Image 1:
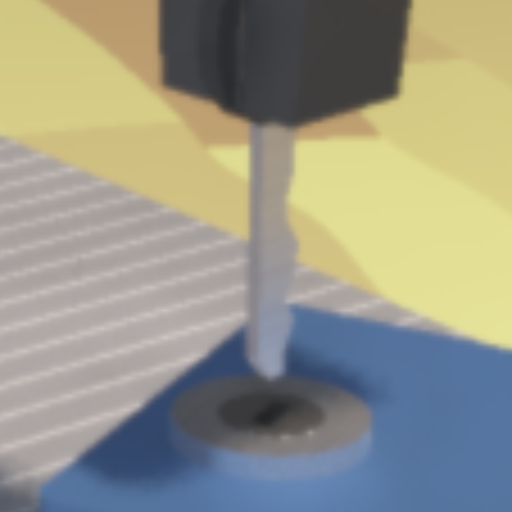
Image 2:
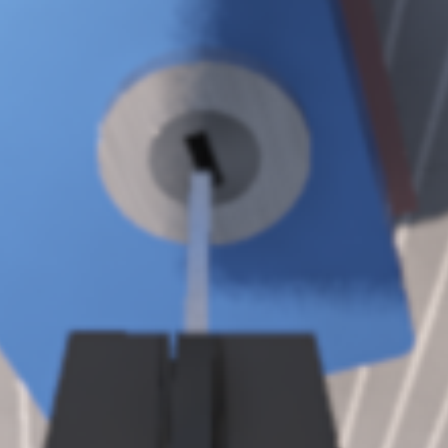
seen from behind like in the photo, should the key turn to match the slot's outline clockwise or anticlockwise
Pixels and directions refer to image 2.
anticlockwise
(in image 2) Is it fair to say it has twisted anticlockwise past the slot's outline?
No
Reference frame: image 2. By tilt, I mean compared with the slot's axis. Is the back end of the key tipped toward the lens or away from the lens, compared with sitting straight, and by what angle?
Toward the lens, 3°
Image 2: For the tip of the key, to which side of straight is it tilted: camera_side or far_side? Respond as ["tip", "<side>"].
["tip", "far_side"]
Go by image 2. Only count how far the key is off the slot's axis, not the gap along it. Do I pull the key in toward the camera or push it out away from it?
Push it out away from the camera, 0.9 mm.
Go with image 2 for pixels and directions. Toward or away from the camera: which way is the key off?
Toward the camera
